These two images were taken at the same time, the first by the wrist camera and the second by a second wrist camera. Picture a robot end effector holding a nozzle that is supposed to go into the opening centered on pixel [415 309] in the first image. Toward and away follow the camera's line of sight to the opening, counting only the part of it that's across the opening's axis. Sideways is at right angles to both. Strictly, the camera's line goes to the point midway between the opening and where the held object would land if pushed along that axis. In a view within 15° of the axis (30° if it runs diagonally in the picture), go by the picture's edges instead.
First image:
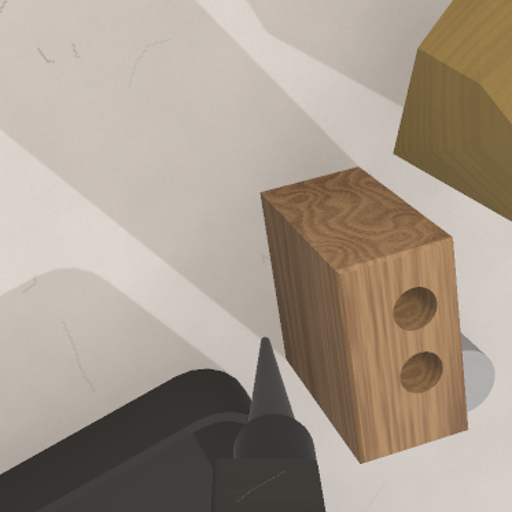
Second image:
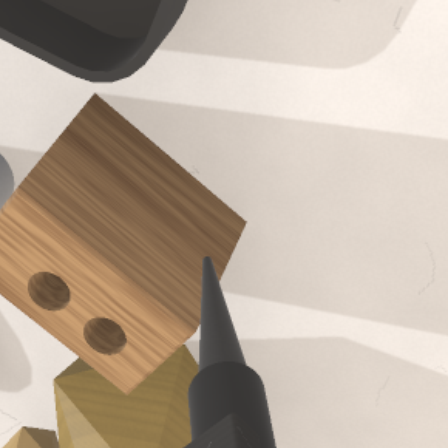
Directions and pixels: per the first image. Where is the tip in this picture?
(265, 341)
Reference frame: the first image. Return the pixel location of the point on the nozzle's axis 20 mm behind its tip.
(268, 378)
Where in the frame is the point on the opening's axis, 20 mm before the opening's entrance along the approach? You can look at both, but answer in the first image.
(461, 353)
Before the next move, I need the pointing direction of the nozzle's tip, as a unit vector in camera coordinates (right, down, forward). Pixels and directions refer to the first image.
[0.05, -0.19, 0.98]
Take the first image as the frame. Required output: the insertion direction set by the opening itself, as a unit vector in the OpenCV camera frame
[-0.25, -0.32, 0.91]
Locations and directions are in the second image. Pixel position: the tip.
(207, 260)
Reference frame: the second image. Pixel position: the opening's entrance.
(104, 336)
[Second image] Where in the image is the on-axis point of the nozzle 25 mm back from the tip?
(215, 320)
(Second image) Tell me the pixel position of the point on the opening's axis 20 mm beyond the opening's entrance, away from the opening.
(74, 389)
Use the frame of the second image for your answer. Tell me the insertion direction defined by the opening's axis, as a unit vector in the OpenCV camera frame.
[0.32, -0.61, 0.72]
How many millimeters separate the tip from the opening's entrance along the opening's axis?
1.6 mm
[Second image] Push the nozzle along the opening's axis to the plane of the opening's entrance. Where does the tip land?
(209, 256)
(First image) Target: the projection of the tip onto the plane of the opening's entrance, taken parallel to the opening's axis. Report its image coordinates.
(262, 337)
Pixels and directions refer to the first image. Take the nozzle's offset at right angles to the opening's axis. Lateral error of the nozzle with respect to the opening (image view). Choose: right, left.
Left
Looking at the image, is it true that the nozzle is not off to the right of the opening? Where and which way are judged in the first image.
Yes
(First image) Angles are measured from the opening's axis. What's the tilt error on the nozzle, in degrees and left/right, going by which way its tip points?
8° right
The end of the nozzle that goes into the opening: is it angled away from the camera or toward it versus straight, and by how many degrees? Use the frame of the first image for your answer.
Away from the camera, 17°
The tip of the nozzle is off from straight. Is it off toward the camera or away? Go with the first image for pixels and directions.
away
